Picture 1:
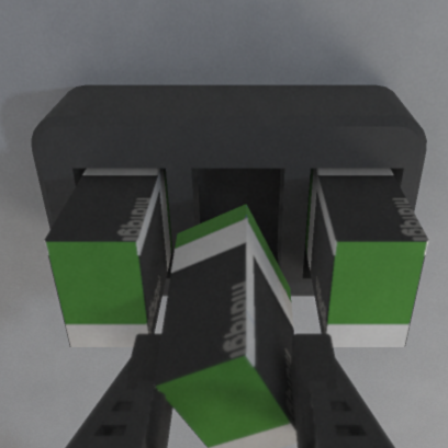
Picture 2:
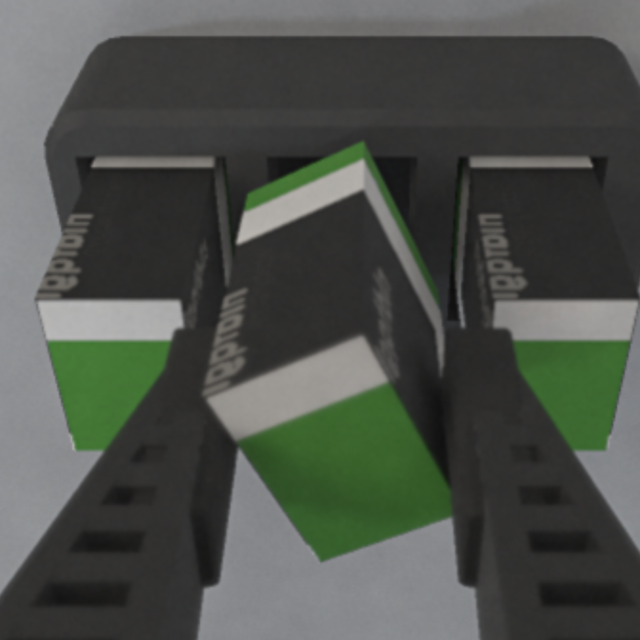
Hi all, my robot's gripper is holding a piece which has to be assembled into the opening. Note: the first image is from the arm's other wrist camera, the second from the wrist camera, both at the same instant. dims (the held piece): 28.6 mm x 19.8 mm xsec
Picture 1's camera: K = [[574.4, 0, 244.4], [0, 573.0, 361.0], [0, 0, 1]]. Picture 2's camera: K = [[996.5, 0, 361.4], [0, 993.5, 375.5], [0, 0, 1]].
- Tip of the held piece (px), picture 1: (235, 261)
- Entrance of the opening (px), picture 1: (238, 227)
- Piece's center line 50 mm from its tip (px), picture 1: (233, 397)
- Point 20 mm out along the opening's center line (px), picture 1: (237, 262)
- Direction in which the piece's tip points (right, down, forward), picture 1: [0.00, -0.70, 0.72]
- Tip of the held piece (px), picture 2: (345, 242)
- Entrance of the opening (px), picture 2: (343, 244)
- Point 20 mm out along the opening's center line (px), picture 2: (341, 313)
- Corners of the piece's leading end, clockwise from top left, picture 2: (248, 192), (363, 140), (437, 289), (330, 333)
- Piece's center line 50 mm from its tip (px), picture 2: (340, 433)
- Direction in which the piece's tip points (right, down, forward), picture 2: [0.00, -0.57, 0.82]
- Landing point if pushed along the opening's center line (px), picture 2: (346, 214)
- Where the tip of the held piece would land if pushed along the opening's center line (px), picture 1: (236, 245)

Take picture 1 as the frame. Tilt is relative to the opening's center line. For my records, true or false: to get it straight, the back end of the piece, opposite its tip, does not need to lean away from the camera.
True

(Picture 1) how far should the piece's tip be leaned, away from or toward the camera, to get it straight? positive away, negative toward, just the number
+5°

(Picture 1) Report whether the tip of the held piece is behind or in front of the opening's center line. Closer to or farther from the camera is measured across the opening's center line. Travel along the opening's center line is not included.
Behind

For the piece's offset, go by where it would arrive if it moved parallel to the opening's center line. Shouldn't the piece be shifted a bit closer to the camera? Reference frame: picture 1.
Yes

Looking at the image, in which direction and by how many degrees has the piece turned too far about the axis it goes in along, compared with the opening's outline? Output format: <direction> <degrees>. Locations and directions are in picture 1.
counterclockwise 25

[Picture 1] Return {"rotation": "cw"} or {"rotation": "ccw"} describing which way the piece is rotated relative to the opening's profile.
{"rotation": "ccw"}

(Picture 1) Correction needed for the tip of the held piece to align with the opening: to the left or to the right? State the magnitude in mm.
Right, 0.5 mm

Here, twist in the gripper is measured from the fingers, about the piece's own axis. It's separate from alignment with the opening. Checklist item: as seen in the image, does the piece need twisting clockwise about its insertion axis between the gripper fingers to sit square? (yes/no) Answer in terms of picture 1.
Yes

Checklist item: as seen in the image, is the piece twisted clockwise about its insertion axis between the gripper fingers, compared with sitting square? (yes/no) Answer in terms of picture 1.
No

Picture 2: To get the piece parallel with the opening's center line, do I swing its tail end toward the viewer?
No

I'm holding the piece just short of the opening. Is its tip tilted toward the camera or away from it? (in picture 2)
Away from the camera.
